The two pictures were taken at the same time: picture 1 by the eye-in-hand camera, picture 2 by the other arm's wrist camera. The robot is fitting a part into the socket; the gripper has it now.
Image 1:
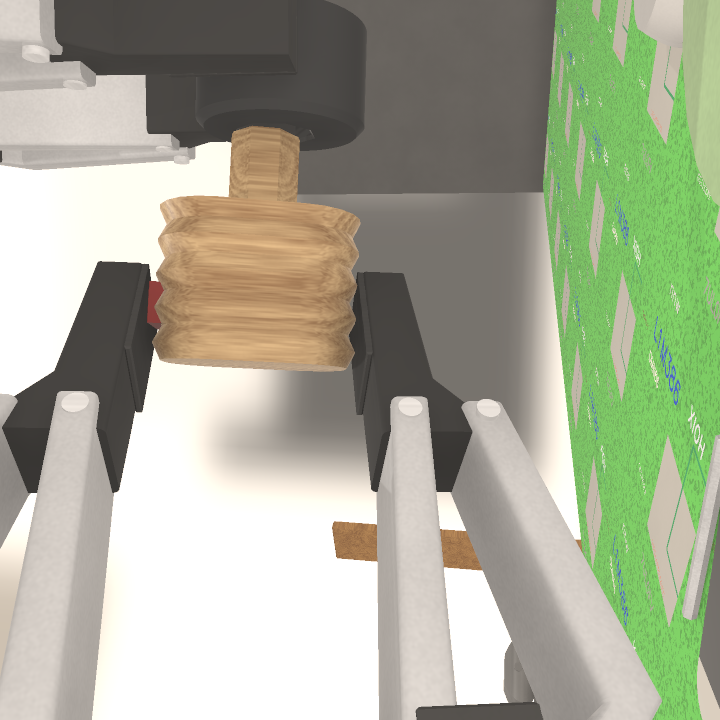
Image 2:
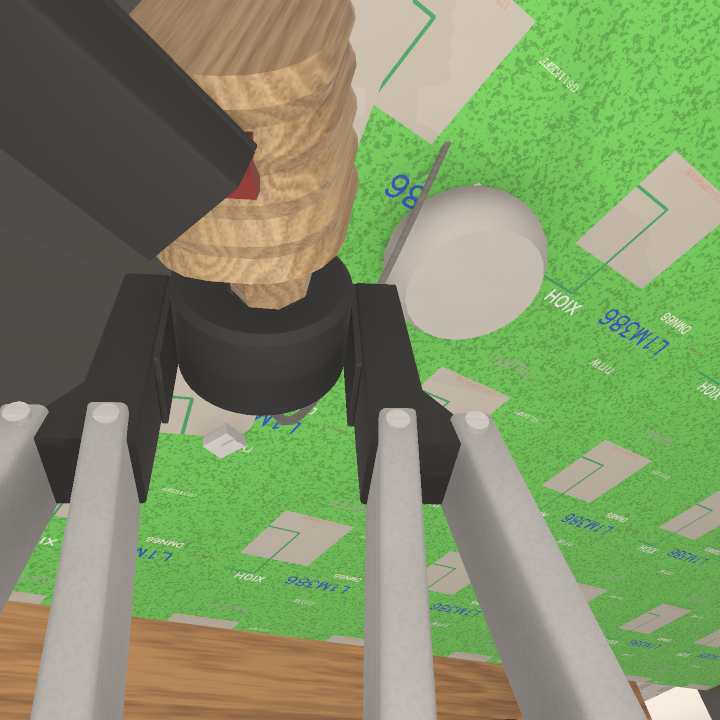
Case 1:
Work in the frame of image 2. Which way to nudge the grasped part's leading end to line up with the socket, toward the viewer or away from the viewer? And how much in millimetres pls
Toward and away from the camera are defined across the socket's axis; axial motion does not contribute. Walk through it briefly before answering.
Image 2: tip at (272, 284), socket at (269, 280)
Image 1: tip at (266, 139), socket at (276, 133)
Let g be the gap along the axis, d the offset away from image 2's camera, and s the offset to the right in image 2
s ≈ 0.6 mm
In image 2 it looks -0.7 mm out along the axis: 0.77 g + 0.64 d = -0.7
In image 1 it looks -2.3 mm across the axis (right is positive): 0.98 d + 0.21 s = -2.3
Solving: g = 1.1 mm, d = -2.5 mm
So: Away, 2.5 mm

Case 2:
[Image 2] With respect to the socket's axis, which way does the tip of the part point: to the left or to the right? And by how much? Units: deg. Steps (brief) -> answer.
Tip at (272, 284)
50 mm back along its center line: (237, 40)
If it were straight, that would be at (276, 41)
The difference has a component of 38.7 px to the left
At about 6.41 px/mm, that's 38.7 / 6.41 = 6.0 mm
Its tail end leans asin(6.0 / 50) = 7° that way, so its tip points to the right
So: Right, 7 degrees

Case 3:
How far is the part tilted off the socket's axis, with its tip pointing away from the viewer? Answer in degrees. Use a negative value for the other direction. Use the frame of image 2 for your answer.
0
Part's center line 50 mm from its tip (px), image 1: (255, 347)
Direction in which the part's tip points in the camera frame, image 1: [0.04, -1.00, 0.06]
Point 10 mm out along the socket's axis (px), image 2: (269, 242)
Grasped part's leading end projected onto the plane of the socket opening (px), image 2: (272, 288)
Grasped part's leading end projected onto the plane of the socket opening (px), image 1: (266, 134)

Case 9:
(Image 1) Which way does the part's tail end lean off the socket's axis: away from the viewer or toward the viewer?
Toward

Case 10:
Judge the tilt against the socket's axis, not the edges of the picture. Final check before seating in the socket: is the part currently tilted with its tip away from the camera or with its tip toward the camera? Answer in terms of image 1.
It is tilted with its tip 7° away from the camera.

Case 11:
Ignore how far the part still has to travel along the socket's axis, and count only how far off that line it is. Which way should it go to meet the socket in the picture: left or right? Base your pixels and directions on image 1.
Right
